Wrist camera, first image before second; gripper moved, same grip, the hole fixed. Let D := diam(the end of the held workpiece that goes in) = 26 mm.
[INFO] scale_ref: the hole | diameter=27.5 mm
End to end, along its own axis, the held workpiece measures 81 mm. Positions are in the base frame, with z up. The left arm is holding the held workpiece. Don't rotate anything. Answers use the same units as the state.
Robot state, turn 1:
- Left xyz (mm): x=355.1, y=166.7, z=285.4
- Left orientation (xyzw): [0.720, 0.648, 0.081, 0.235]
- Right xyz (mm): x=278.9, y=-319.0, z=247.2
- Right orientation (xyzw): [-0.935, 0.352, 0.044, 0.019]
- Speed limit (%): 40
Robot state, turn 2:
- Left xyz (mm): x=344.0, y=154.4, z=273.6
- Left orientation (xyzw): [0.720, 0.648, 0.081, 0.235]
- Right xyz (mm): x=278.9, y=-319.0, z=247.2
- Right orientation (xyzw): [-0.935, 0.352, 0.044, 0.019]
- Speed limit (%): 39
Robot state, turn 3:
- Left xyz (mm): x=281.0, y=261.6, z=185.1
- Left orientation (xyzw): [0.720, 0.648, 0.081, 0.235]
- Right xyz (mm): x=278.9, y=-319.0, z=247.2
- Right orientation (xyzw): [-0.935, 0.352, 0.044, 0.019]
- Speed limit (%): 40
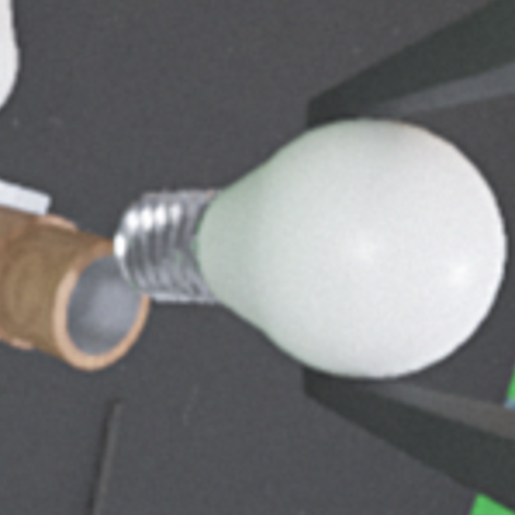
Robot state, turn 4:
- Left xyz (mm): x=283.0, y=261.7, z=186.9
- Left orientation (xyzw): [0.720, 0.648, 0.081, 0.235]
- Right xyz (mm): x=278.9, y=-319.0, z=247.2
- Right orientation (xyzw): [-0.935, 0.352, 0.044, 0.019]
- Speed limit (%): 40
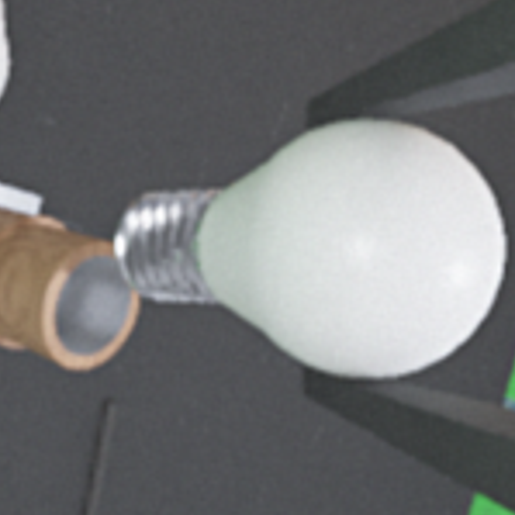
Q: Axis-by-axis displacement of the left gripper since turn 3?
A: x=2.0, y=0.1, z=1.8
